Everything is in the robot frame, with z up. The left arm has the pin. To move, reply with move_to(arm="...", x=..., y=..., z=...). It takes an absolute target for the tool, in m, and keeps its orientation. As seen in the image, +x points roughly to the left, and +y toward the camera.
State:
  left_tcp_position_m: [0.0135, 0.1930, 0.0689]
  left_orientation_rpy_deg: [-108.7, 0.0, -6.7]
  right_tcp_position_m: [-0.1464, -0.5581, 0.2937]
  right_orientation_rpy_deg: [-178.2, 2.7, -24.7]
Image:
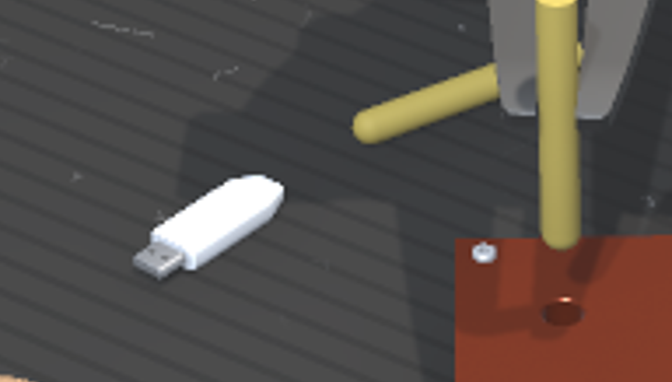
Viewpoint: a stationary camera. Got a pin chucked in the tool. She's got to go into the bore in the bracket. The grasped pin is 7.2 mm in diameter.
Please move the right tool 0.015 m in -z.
move_to(arm="right", x=-0.1464, y=-0.5581, z=0.2787)
